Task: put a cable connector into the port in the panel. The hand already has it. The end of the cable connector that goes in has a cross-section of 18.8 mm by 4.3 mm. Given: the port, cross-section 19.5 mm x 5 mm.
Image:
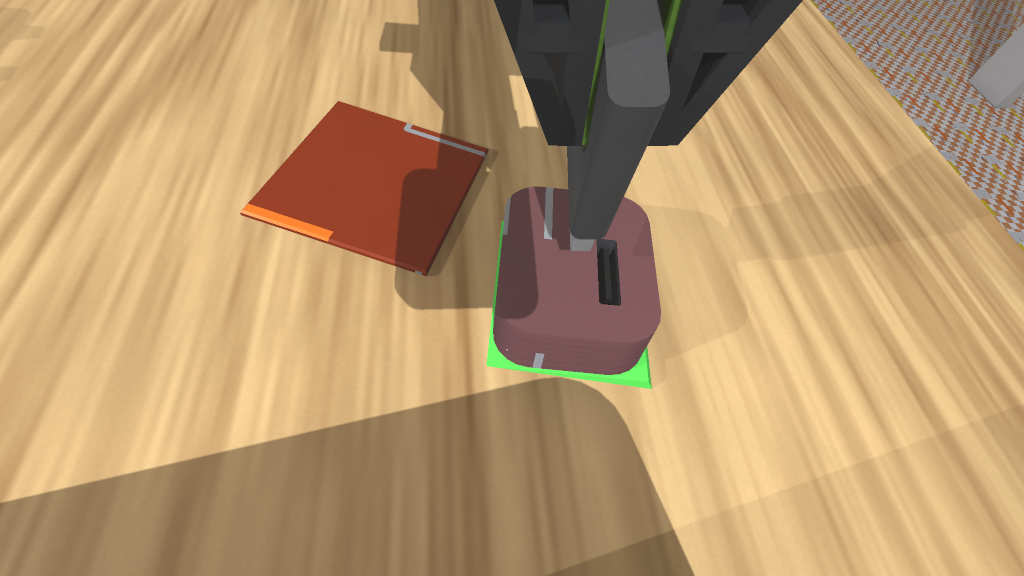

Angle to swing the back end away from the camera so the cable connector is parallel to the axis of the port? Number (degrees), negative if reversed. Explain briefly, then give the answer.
If it were straight, the cable connector would be seen about 47° from end-on
It's seen about 25° from end-on
Its back end leans 47 - 25 = 22° closer to the camera, so its tip points farther from the camera
Answer: 22

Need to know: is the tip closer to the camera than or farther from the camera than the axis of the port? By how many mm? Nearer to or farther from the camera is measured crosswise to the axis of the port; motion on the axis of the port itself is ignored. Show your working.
Tip at (578, 210), port at (608, 270)
Gap along the axis ≈ 13.8 mm
Pushed straight in, it lands at (568, 252)
Its miss has a component of 6.3 px farther from the camera
Scale that way ≈ 3.21 px/mm
Offset = 6.3 / 3.21 = 2.0 mm
Answer: farther, 2.0 mm

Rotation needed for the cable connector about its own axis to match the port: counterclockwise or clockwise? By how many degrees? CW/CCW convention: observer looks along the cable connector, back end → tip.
clockwise, 5°

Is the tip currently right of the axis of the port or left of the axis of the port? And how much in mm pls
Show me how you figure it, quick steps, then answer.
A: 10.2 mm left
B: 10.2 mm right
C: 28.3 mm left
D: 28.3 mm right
Tip at (578, 210), port at (608, 270)
Gap along the axis ≈ 13.8 mm
Pushed straight in, it lands at (568, 252)
Its miss has a component of 43.8 px left
Scale that way ≈ 4.3 px/mm
Offset = 43.8 / 4.3 = 10.2 mm
Answer: A

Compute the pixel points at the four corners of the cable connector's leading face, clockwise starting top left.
(567, 171), (587, 171), (590, 251), (570, 251)

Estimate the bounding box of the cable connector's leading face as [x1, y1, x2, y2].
[567, 171, 590, 251]

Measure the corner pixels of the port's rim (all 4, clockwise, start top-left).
(596, 238), (616, 240), (621, 306), (599, 303)

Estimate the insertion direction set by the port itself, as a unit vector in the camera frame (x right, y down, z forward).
[-0.08, 0.59, 0.80]

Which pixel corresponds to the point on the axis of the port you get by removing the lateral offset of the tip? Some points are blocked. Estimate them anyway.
(623, 229)

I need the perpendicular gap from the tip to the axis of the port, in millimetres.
10.4 mm
